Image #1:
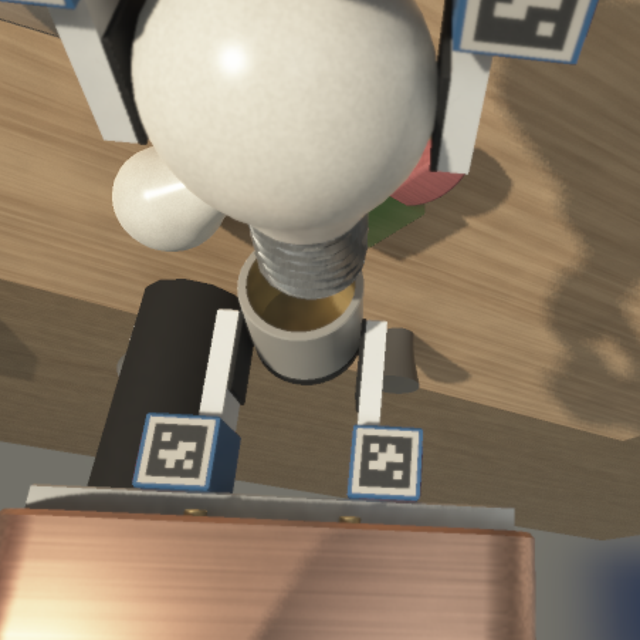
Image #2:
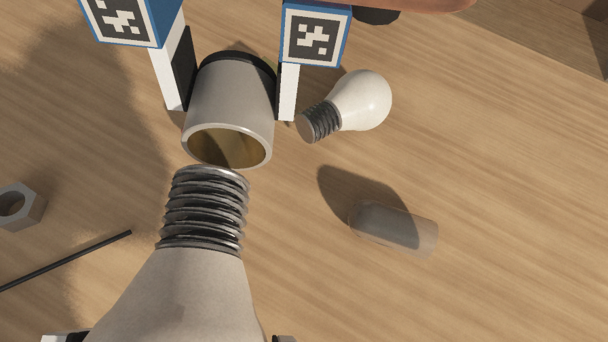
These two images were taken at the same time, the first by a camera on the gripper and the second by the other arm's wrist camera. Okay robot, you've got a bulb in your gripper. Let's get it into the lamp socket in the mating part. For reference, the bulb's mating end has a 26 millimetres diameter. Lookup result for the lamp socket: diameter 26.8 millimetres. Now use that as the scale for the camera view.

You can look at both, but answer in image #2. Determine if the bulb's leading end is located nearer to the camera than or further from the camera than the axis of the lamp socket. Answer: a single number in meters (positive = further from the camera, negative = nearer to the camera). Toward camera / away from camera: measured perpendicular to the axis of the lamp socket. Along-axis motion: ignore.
0.003
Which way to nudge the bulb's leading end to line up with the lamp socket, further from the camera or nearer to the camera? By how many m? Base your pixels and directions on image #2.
Nearer, 0.003 m
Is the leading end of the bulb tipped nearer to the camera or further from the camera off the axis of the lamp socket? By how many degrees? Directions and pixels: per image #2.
Further, 1 deg
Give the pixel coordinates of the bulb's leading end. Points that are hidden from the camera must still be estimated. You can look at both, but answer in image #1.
[313, 253]
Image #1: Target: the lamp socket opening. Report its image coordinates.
[301, 282]
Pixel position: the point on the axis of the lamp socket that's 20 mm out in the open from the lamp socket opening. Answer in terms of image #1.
[294, 240]
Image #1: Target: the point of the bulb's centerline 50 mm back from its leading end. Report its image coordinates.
[295, 108]
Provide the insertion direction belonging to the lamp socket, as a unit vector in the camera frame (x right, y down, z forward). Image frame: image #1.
[-0.12, 0.47, 0.87]
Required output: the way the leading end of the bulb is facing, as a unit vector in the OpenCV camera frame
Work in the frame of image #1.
[-0.12, 0.46, 0.88]
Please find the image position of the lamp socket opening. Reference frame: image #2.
[227, 150]
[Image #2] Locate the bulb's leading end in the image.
[213, 181]
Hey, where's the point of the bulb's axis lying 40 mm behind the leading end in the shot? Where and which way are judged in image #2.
[189, 310]
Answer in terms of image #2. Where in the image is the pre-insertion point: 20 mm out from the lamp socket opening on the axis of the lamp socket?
[218, 204]
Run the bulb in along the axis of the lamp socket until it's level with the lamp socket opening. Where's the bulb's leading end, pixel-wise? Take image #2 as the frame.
[218, 153]
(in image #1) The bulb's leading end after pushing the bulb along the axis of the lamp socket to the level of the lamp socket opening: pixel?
[315, 275]
